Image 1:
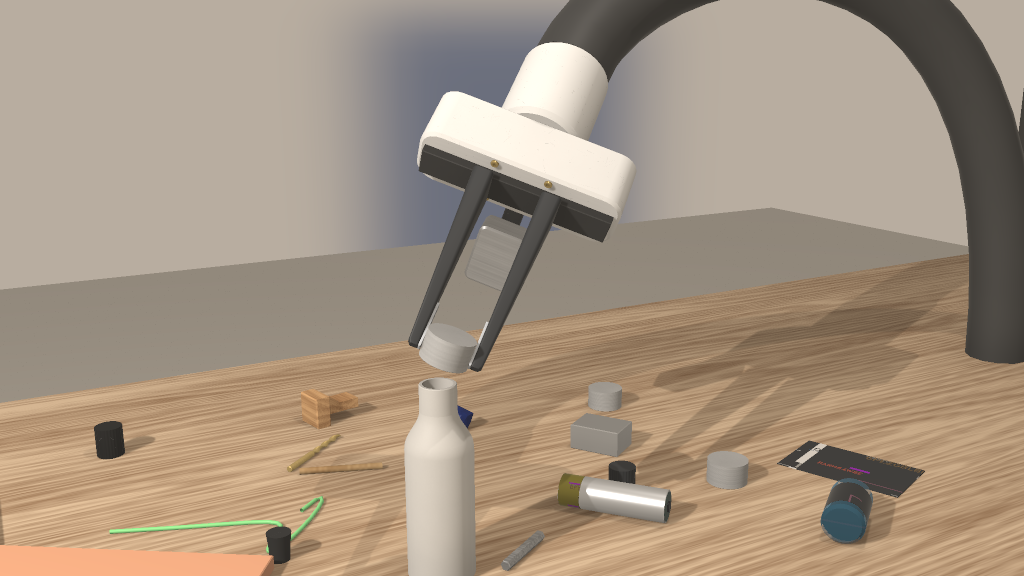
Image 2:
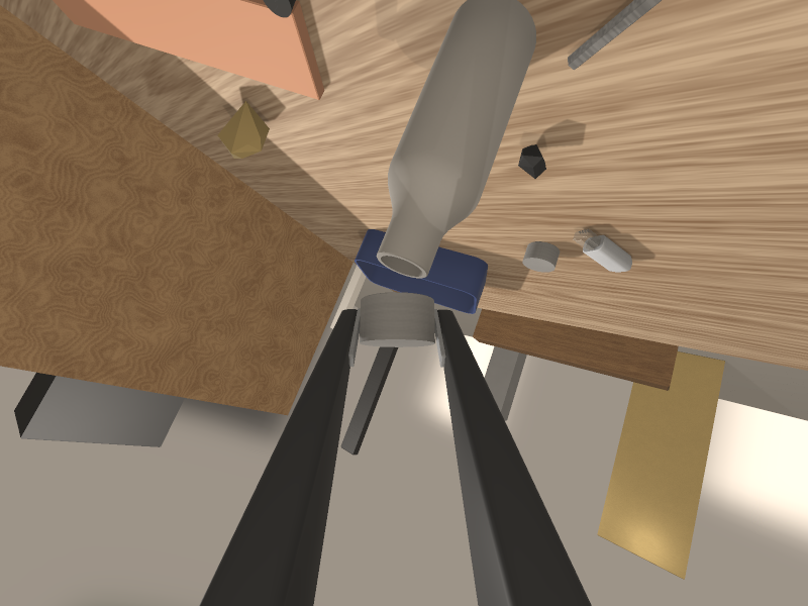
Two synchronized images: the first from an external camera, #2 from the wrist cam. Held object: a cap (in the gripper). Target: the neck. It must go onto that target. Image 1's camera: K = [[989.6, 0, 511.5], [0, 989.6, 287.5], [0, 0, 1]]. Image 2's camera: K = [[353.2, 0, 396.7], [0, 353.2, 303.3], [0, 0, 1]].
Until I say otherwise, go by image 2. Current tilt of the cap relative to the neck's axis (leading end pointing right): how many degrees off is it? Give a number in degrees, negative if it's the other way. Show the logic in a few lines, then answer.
Leading end at (397, 300)
10 mm back along its center line: (397, 327)
If it were straight, that would be at (387, 325)
The difference has a component of 9.4 px right
At about 2.69 px/mm, that's 9.4 / 2.69 = 3.5 mm
Its back end leans asin(3.5 / 10) = 20° that way, so its leading end points left
Final answer: -20
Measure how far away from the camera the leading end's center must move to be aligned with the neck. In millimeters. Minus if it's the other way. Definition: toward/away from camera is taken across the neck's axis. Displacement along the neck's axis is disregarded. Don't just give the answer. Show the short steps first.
Image 2: leading end at (397, 300), neck at (401, 266)
Image 1: leading end at (443, 361), neck at (437, 383)
Let g be the gap along the axis, d the offset away from image 2's camera, and s the offset to the right in image 2
s ≈ 3.3 mm
In image 2 it looks 12.6 mm out along the axis: 0.96 g + 0.29 d = 12.6
In image 1 it looks 12.0 mm out along the axis: 0.94 g - 0.32 d - 0.09 s = 12.0
Solving: g = 13.1 mm, d = 0.1 mm
Final answer: -0.1
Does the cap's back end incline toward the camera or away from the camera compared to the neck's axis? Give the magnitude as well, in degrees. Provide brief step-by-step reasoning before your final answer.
If it were straight, the cap would be seen about 78° from end-on
It's seen about 77° from end-on
Its back end leans 78 - 77 = 1° toward the camera, so its leading end points away from the camera
Final answer: toward, 1°
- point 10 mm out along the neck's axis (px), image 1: (437, 366)
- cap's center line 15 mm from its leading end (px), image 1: (452, 336)
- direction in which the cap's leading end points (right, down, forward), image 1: [-0.35, 0.90, 0.26]
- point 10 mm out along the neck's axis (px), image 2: (392, 290)
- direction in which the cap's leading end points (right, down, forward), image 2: [0.00, -0.98, 0.21]
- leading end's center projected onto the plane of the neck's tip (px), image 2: (409, 269)
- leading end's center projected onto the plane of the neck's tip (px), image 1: (443, 384)
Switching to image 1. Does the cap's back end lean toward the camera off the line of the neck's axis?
yes
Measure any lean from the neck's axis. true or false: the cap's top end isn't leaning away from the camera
true
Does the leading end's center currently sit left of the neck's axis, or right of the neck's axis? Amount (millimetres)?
right, 3.1 mm
